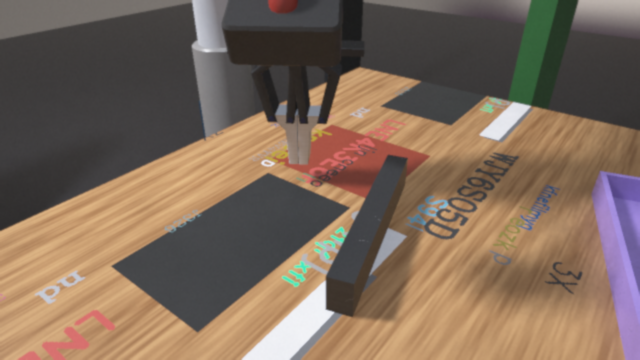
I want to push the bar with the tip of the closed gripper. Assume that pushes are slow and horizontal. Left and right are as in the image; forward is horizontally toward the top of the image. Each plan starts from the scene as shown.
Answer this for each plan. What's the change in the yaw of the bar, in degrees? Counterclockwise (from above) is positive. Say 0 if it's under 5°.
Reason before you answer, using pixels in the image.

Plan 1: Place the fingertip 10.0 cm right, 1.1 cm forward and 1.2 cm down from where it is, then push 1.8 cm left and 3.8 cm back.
Center of mass: [373, 221]
Path: [411, 163] to [397, 186]
The line of the push goes through the center of mass.
That leaves almost no lever to turn it.
Answer: 0

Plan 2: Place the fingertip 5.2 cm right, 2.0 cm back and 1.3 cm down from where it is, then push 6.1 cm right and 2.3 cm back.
Center of mass: [373, 221]
Path: [360, 182] to [438, 197]
Looking along the push, its line passes 5.7 cm left of the center of mass.
Pushing on the left turns it clockwise.
Answer: -37

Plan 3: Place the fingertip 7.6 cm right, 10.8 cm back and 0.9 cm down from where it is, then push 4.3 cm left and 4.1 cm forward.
Center of mass: [373, 221]
Path: [406, 247] to [340, 211]
Looking along the push, its line passes 0.5 cm left of the center of mass.
Pushing on the left turns it clockwise.
Answer: -30

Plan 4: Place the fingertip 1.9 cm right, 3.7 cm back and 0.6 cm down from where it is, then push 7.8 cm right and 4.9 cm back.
Center of mass: [373, 221]
Path: [321, 186] to [430, 223]
Looking along the push, its line passes 1.9 cm left of the center of mass.
Pushing on the left turns it clockwise.
Answer: -43

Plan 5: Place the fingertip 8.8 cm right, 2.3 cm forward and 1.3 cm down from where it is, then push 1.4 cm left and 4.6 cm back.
Center of mass: [373, 221]
Path: [396, 157] to [387, 184]
The line of the push goes through the center of mass.
That leaves almost no lever to turn it.
Answer: 0

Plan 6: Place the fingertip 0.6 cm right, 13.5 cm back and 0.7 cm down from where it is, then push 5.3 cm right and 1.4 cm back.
Center of mass: [373, 221]
Path: [302, 272] to [389, 288]
Looking along the push, its line passes 6.3 cm right of the center of mass.
Pushing on the right turns it counterclockwise.
Answer: 28

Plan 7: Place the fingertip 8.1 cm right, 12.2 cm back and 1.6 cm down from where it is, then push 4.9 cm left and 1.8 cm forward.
Center of mass: [373, 221]
Path: [416, 268] to [340, 250]
Looking along the push, its line passes 2.8 cm left of the center of mass.
Pushing on the left turns it clockwise.
Answer: -28
